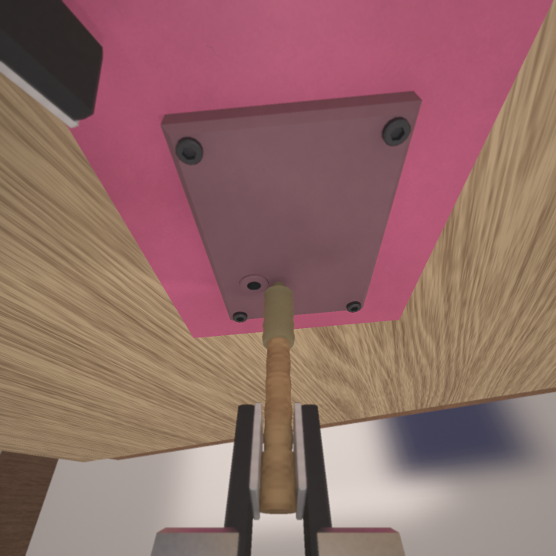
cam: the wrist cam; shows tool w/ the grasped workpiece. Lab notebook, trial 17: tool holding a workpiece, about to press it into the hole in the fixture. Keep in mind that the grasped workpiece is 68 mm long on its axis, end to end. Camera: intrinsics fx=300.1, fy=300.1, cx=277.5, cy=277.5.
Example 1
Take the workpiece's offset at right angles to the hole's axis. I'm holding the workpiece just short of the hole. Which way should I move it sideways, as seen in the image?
Left.

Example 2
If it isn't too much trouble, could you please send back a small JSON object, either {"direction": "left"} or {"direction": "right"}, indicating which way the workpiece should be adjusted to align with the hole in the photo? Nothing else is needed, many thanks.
{"direction": "left"}

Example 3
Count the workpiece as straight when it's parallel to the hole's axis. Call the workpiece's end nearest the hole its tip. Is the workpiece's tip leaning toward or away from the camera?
It's leaning away from the camera.

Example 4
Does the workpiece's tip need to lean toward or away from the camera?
It needs to lean toward the camera.

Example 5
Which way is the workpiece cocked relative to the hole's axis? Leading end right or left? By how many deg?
Right, 4 deg

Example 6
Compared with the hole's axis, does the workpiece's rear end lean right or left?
Left

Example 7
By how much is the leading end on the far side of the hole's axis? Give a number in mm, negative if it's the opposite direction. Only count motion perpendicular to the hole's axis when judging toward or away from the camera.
0

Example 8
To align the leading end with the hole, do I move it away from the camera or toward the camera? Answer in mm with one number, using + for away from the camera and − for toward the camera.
0
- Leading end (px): (278, 285)
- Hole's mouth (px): (254, 286)
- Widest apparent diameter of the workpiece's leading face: 12 px
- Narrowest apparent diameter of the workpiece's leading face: 8 px
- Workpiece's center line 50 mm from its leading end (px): (278, 426)
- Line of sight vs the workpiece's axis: 47 deg
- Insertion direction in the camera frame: [-0.06, -0.77, 0.63]

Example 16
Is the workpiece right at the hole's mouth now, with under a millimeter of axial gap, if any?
Yes
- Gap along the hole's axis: 0 mm
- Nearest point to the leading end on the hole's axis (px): (254, 286)
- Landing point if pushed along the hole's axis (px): (278, 285)
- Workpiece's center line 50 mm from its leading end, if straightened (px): (290, 430)
